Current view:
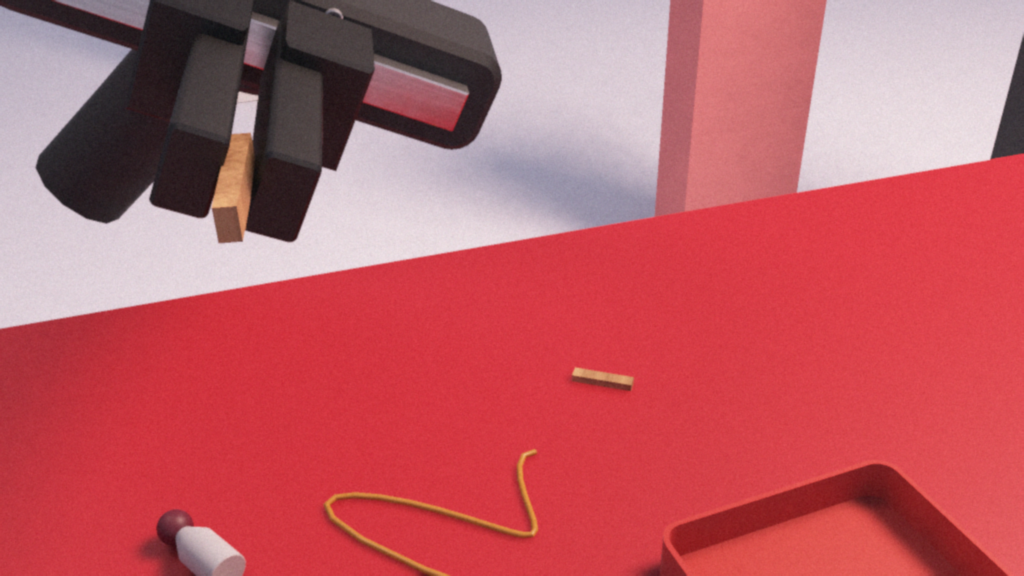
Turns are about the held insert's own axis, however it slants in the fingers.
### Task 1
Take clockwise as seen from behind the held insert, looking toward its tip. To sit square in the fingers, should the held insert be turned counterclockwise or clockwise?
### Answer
counterclockwise
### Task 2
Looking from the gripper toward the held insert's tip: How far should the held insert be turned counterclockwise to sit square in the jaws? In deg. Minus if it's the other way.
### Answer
+24
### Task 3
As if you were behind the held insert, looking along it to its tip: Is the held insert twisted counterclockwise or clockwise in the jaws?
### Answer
clockwise
